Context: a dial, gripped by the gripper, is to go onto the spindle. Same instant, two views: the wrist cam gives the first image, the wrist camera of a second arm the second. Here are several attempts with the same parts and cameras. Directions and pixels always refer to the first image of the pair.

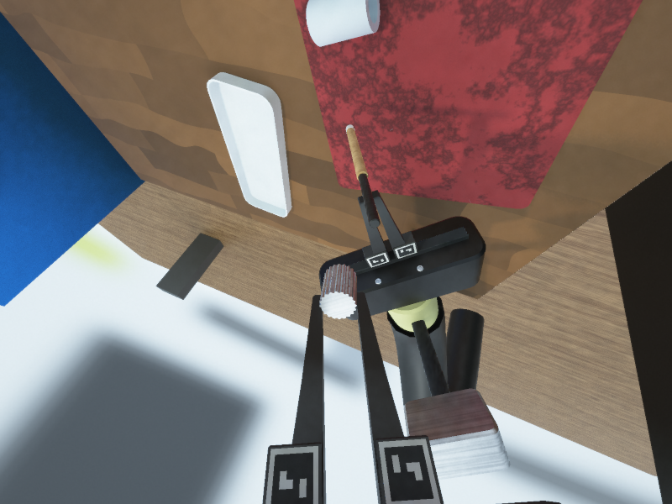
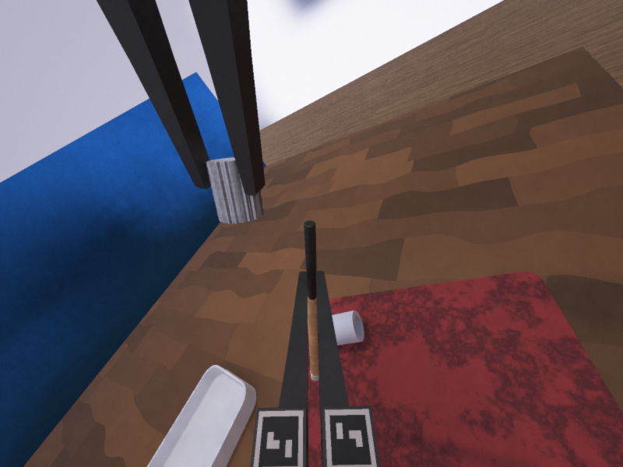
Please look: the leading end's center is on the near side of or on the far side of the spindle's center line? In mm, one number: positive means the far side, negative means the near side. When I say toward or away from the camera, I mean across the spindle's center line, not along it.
19.9
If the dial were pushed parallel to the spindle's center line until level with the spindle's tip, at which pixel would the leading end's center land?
(339, 258)
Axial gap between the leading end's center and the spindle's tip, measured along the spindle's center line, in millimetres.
13.2 mm

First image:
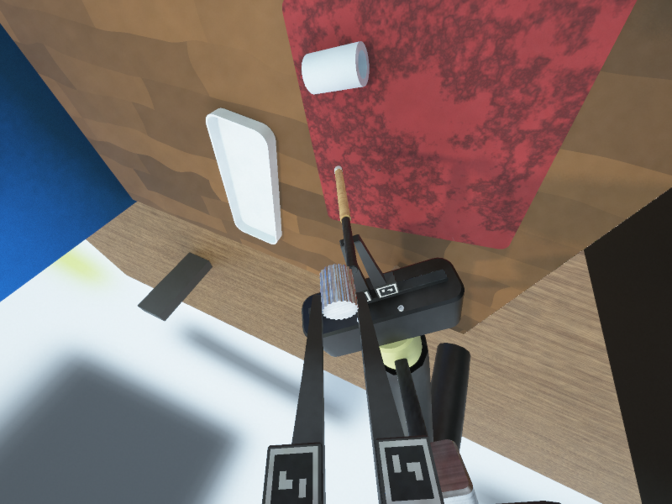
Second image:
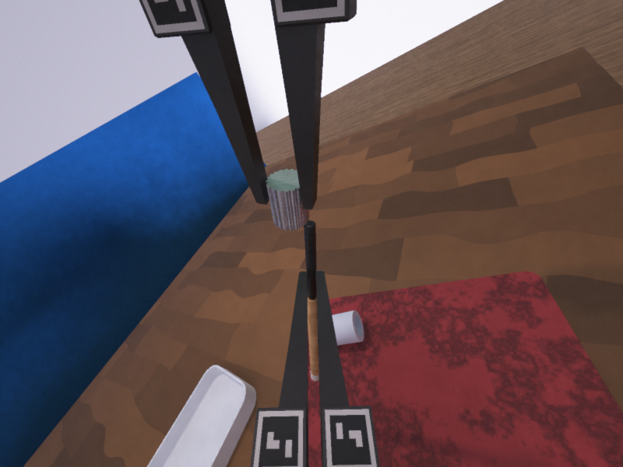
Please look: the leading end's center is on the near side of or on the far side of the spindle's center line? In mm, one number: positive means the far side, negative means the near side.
0.1
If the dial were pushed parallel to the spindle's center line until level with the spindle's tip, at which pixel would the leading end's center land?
(335, 272)
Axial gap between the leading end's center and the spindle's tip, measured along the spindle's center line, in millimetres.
1.6 mm

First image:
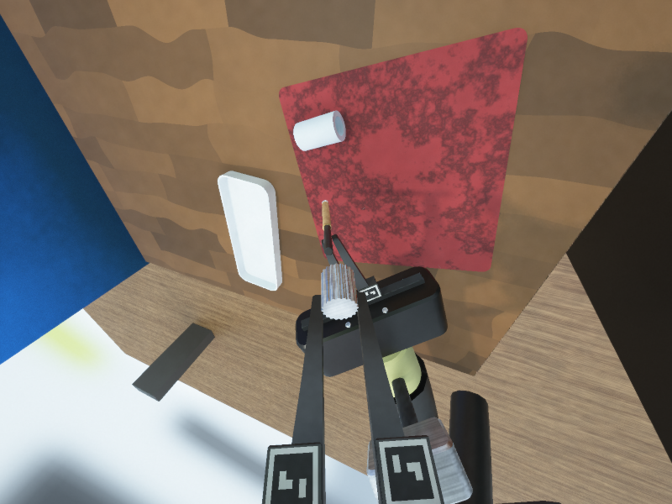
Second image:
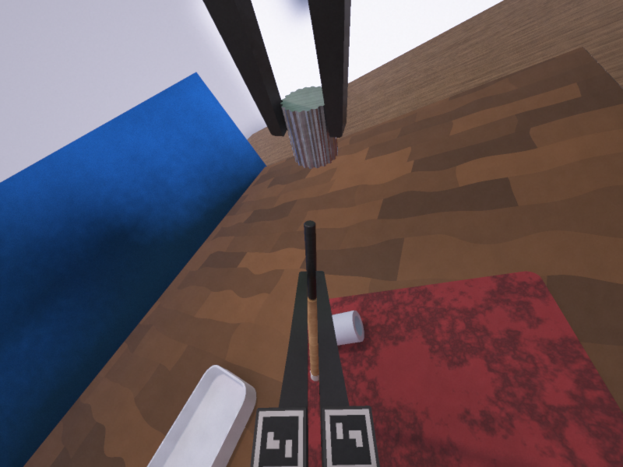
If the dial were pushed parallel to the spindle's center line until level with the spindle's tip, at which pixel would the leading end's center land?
(334, 251)
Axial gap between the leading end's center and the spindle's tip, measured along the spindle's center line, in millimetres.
31.4 mm
